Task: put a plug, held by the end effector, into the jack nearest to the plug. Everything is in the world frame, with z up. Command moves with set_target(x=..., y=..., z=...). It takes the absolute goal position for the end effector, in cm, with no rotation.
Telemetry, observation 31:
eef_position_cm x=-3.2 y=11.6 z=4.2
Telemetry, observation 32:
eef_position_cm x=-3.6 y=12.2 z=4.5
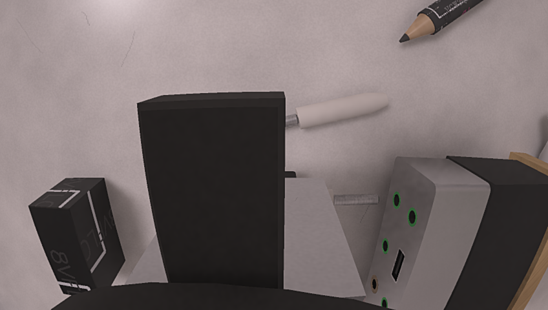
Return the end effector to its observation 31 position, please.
set_target(x=-3.2, y=11.6, z=4.2)
